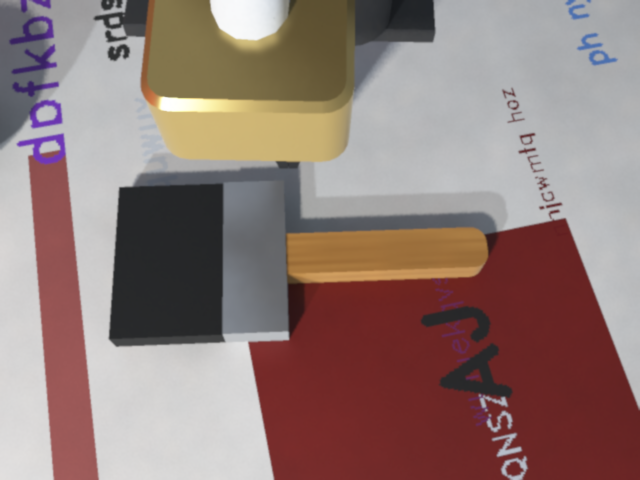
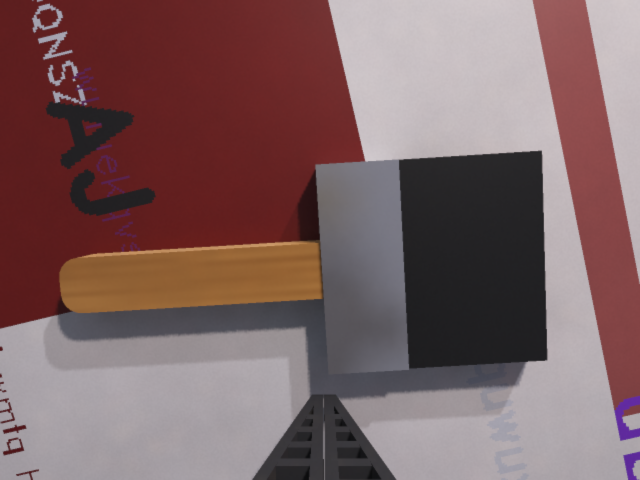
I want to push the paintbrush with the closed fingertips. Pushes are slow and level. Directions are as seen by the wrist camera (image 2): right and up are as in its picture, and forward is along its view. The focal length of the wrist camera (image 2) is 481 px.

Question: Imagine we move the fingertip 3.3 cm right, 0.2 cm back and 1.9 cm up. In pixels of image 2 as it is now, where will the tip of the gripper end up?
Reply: (423, 343)

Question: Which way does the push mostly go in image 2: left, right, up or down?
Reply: right

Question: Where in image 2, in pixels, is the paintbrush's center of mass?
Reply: (356, 266)

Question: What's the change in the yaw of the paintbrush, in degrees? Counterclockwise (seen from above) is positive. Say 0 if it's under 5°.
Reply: 7

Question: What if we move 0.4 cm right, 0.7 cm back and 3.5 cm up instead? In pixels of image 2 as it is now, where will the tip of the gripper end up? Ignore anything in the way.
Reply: (334, 299)

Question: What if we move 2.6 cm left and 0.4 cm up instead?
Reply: (247, 389)
